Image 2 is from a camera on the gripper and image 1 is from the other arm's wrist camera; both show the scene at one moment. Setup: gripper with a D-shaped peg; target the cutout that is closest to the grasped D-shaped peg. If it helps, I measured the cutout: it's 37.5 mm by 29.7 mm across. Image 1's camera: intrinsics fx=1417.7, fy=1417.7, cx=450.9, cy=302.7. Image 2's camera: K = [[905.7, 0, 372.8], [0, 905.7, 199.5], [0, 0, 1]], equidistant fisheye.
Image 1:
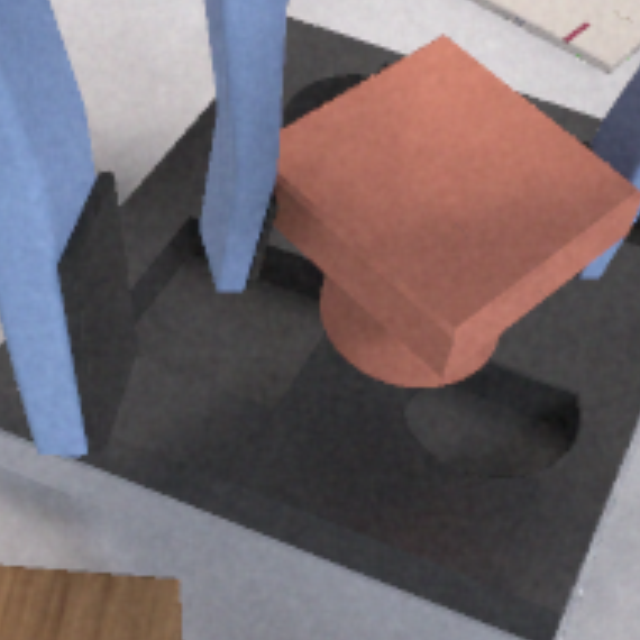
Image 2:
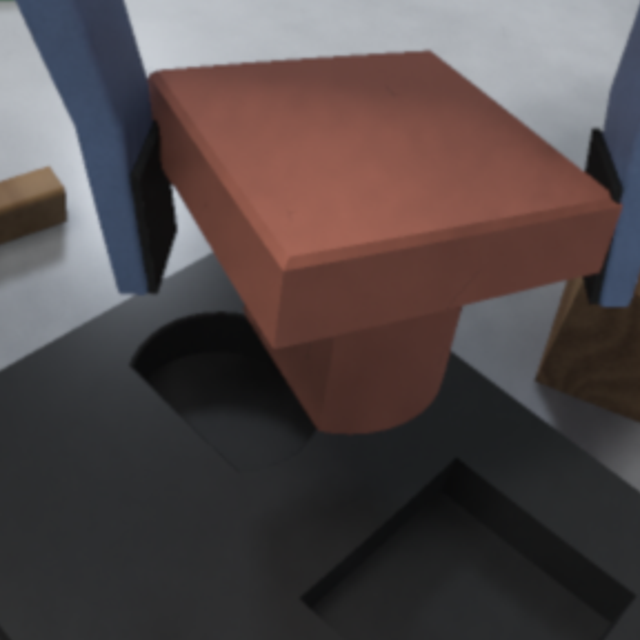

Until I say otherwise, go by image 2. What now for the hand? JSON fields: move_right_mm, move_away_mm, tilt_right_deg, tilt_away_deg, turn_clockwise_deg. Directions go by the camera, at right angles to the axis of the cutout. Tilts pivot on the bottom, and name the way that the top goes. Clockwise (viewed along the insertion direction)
{"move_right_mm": -17.7, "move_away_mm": 7.6, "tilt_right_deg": 2, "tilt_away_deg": -8, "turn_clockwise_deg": -21}
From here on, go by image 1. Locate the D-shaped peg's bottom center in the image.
[411, 311]
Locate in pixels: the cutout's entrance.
[491, 403]
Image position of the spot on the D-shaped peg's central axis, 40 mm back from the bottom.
[447, 176]
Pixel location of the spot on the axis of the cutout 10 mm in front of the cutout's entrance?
[498, 372]
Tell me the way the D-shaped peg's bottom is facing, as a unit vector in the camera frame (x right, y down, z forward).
[-0.18, 0.60, 0.78]
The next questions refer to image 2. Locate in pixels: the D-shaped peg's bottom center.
[335, 353]
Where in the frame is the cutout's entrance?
[227, 386]
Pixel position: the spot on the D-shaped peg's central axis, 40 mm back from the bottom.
[374, 140]
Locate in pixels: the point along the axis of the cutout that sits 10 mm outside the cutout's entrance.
[231, 352]
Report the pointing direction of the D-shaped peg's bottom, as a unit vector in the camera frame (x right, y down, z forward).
[-0.16, 0.84, 0.52]
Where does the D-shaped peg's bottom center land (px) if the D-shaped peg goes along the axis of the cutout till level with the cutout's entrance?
[314, 435]
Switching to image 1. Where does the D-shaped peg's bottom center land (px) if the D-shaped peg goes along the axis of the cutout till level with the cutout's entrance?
[401, 388]
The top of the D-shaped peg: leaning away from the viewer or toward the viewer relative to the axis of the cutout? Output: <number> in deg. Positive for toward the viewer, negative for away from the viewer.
6
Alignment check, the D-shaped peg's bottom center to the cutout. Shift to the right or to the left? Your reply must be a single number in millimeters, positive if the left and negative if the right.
-19.3
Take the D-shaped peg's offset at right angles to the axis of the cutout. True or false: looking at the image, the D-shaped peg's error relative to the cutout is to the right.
False
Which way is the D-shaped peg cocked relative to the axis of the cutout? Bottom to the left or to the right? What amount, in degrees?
left, 5 degrees
